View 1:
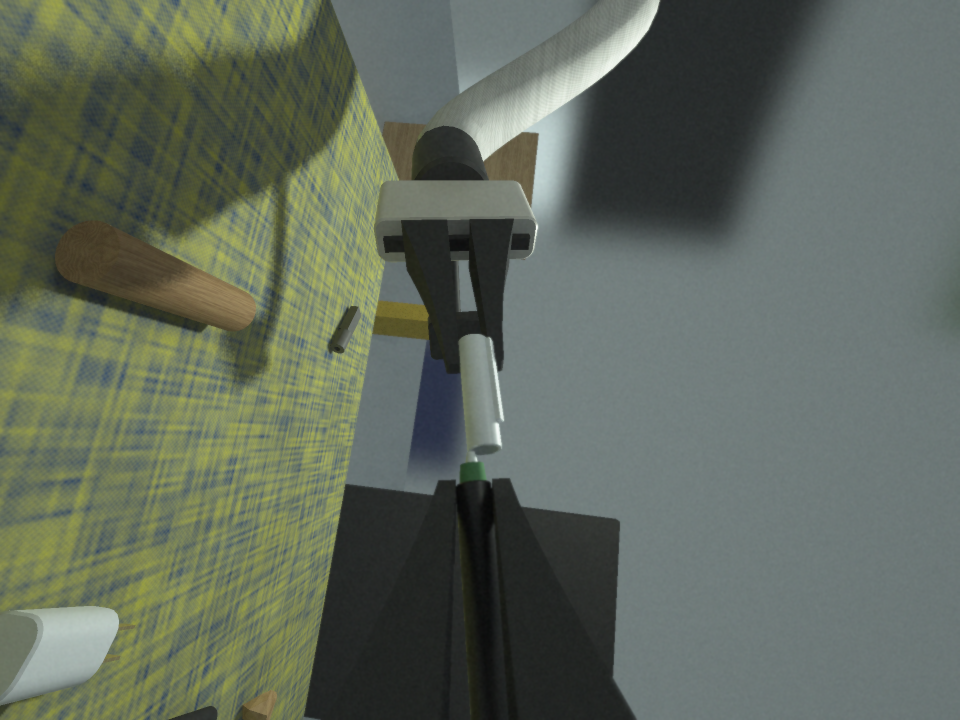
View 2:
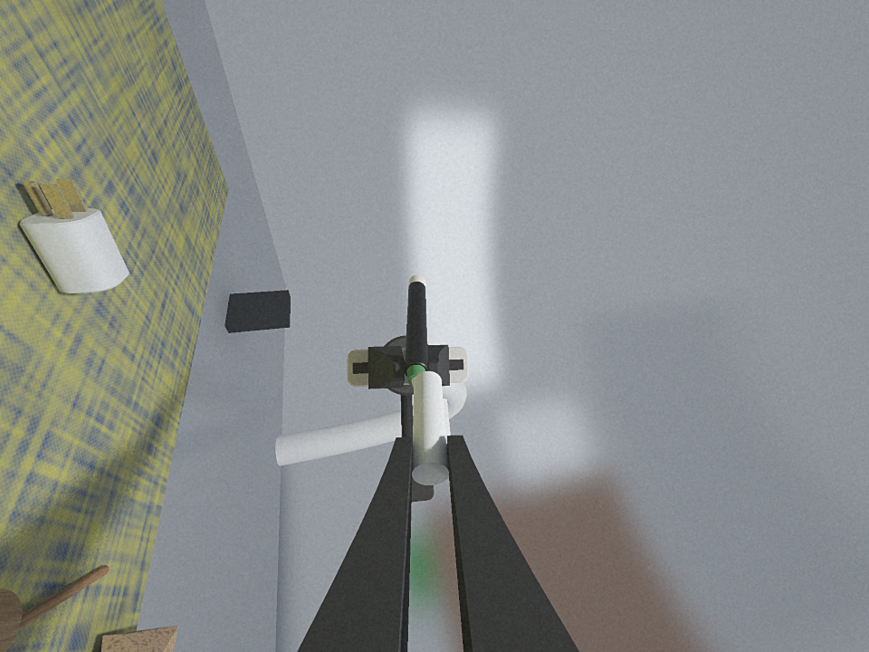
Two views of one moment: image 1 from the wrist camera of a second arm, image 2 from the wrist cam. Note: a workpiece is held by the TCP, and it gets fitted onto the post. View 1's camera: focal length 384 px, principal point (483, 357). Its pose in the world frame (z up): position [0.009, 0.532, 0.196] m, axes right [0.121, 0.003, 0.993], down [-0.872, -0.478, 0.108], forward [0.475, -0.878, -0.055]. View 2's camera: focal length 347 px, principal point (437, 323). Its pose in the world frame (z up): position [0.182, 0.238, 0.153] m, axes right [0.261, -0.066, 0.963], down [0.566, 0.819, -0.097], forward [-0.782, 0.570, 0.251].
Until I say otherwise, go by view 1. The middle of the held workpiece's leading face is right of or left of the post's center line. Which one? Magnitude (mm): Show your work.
Leading end at (484, 450), post at (470, 452)
Gap along the axis ≈ 2.0 mm
Pushed straight on, it lands at (485, 454)
Its miss has a component of 14.2 px right
Scale that way ≈ 2.42 px/mm
Offset = 14.2 / 2.42 = 5.9 mm
Final answer: right, 5.9 mm
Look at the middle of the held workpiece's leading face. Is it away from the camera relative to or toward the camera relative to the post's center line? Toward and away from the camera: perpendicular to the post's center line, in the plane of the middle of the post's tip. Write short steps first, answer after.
View 1: leading end at (484, 450), post at (470, 452)
View 2: leading end at (427, 381), post at (416, 387)
Let g be the gap along the axis, d the offset away from view 1's camera, and s the offset to the right in view 1
s ≈ 5.9 mm
In view 1 it looks 0.3 mm out along the axis: 0.97 g - 0.26 d = 0.3
In view 2 it looks -2.9 mm out along the axis: 0.71 g - 0.7 d + 0.03 s = -2.9
Solving: g = 2.0 mm, d = 6.5 mm
Final answer: away
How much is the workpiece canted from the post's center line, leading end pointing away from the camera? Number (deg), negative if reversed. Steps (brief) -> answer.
Leading end at (484, 450)
50 mm back along its center line: (474, 351)
If it were straight, that would be at (474, 348)
The difference has a component of 3.1 px away from the camera
At about 1.01 px/mm, that's 3.1 / 1.01 = 3.1 mm
Its tail end leans asin(3.1 / 50) = 4° that way, so its leading end points toward the camera
Final answer: -4
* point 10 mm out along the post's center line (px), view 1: (468, 428)
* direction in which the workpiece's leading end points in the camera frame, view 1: [0.10, 0.84, -0.53]
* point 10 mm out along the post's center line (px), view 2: (416, 400)
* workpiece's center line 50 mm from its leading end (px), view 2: (430, 461)
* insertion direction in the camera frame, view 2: [-0.04, -0.57, 0.82]
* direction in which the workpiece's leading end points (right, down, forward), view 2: [-0.04, -0.52, 0.85]
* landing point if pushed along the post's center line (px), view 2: (427, 379)
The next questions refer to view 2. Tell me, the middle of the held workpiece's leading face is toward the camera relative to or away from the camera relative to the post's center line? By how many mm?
toward, 5.9 mm
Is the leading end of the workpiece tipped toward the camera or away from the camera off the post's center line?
away
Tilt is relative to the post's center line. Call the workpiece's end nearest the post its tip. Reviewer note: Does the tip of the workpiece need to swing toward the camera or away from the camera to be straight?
The tip needs to swing 4° toward the camera.
